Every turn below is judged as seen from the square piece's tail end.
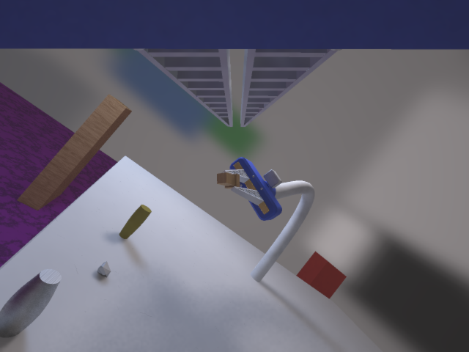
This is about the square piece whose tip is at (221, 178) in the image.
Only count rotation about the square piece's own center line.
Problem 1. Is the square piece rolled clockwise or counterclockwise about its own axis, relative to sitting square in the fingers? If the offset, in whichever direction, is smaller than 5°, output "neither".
Counterclockwise
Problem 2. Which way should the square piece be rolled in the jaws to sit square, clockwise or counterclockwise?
Clockwise
